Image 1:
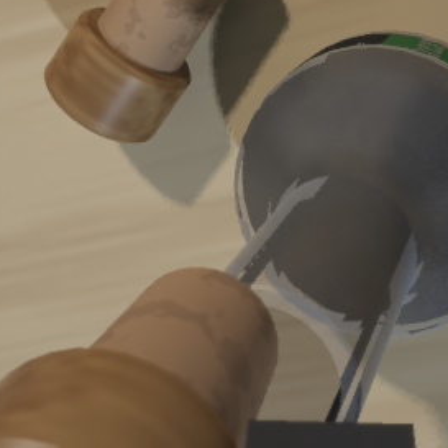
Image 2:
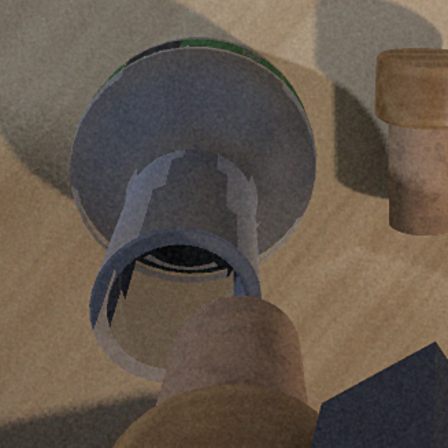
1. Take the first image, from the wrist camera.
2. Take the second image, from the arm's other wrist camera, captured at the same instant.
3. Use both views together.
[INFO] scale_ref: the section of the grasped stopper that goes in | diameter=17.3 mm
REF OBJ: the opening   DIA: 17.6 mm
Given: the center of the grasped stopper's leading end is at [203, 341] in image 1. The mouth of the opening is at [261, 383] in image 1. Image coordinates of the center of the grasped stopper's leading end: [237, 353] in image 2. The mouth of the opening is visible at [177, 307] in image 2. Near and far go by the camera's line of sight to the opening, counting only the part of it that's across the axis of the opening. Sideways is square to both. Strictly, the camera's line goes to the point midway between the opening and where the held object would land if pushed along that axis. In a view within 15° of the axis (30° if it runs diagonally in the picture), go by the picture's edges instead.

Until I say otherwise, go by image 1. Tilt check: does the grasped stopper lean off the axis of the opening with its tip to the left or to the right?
Left

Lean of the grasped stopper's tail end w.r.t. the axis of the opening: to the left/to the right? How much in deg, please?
Right, 3°

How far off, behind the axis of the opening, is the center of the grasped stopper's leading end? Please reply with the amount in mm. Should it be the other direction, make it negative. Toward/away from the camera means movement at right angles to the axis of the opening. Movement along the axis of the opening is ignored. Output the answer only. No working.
-4.0

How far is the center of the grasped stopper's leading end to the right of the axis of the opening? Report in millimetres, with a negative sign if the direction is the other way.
-7.5
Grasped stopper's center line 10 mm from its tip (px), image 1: [171, 390]
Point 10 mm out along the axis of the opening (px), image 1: [232, 432]
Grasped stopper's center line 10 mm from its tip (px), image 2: [234, 398]
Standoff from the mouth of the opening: 6.7 mm
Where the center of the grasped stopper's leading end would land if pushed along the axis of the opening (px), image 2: [237, 328]
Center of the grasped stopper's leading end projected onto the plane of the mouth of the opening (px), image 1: [224, 313]
